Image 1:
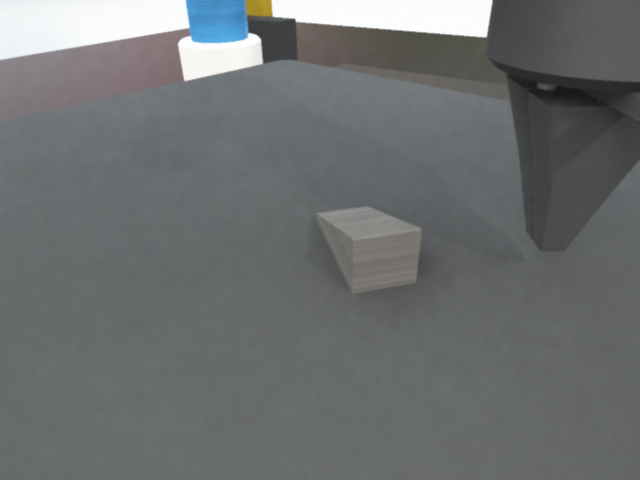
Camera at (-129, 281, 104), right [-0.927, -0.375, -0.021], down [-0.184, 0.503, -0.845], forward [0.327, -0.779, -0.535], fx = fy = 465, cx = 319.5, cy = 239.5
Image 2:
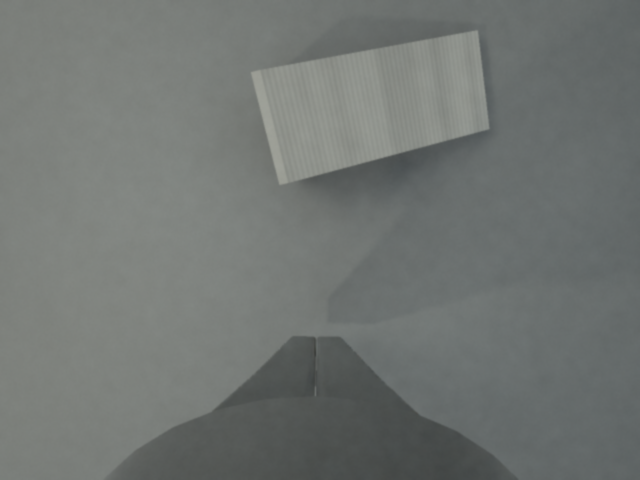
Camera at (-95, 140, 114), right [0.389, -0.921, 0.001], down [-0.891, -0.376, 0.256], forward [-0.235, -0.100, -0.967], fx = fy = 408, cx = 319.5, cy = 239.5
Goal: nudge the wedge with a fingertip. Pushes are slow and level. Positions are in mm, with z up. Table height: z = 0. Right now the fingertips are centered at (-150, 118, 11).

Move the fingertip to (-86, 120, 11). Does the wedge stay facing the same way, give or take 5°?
No
